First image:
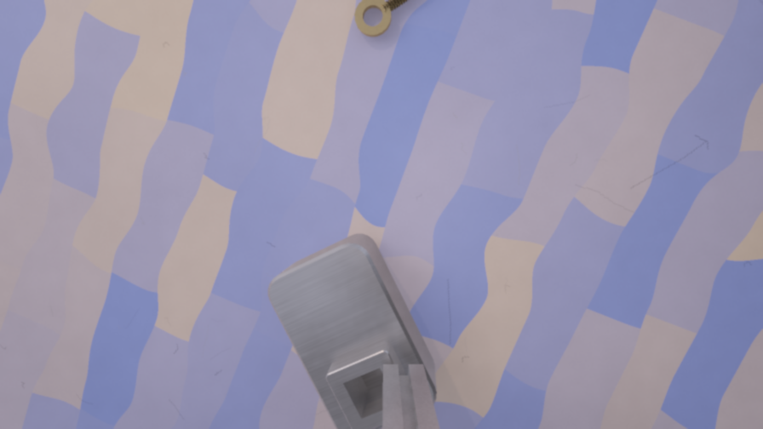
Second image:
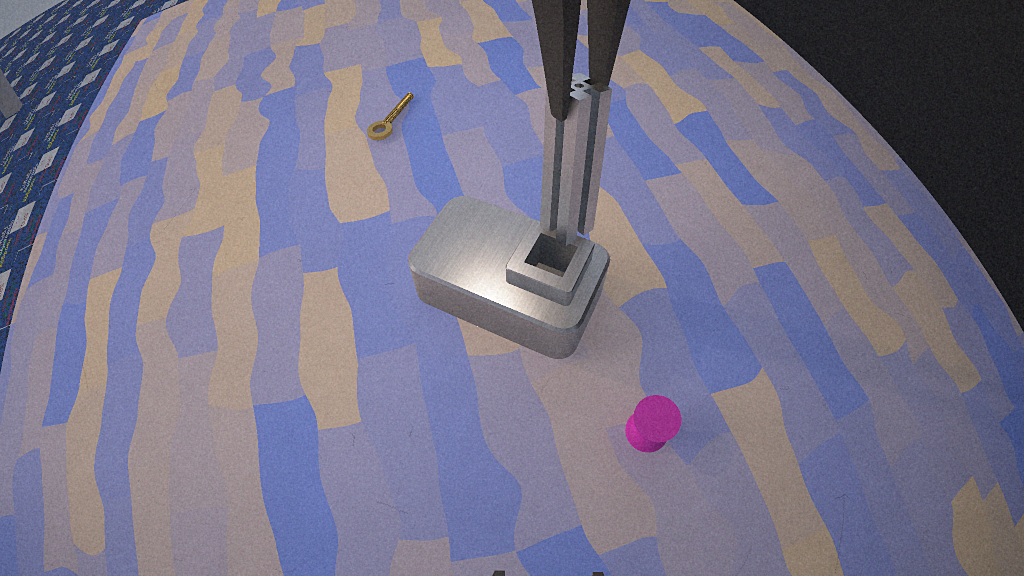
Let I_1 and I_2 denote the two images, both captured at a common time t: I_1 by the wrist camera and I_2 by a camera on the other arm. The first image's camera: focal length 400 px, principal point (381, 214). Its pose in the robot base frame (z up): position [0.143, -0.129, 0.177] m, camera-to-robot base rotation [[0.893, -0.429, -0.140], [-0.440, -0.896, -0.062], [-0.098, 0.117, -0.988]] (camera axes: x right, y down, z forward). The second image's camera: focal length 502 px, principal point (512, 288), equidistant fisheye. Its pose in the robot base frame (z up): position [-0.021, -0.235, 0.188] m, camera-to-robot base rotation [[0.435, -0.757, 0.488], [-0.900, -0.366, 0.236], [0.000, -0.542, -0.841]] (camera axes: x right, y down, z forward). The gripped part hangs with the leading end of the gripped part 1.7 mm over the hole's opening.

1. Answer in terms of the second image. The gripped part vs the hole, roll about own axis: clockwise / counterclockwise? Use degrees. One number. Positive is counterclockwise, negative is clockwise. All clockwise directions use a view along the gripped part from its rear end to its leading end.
-26

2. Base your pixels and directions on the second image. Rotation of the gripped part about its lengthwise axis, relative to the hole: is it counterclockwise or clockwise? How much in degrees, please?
Clockwise, 26°

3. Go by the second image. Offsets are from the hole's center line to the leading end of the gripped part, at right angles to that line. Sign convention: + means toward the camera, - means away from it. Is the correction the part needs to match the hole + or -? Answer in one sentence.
The correction is +.

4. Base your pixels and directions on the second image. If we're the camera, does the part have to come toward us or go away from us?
toward us

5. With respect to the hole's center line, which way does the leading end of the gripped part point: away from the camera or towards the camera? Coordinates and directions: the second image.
Towards

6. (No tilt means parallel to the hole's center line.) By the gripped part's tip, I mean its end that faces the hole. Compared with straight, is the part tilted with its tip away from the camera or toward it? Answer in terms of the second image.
It's tilted with its tip toward the camera.

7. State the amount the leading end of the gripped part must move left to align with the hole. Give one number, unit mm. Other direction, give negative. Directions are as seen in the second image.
+4.7

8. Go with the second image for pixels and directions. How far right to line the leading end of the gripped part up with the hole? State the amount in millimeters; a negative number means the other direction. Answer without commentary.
-4.7

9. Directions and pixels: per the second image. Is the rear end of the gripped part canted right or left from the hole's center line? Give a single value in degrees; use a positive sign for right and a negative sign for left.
-1

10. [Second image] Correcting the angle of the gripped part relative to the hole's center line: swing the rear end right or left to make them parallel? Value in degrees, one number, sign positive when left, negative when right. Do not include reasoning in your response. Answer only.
-1
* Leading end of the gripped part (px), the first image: (403, 384)
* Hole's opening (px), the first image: (370, 393)
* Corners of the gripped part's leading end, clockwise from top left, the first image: (383, 364), (423, 364), (423, 404), (383, 404)
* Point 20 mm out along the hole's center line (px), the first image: (363, 427)
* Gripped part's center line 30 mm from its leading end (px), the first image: (407, 426)
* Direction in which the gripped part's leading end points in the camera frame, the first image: [0.01, 0.00, 1.00]
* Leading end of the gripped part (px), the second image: (566, 227)
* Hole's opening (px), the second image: (551, 254)
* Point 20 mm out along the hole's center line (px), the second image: (554, 220)
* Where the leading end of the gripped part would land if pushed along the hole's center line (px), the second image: (566, 230)
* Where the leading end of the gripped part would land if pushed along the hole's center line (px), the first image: (403, 381)
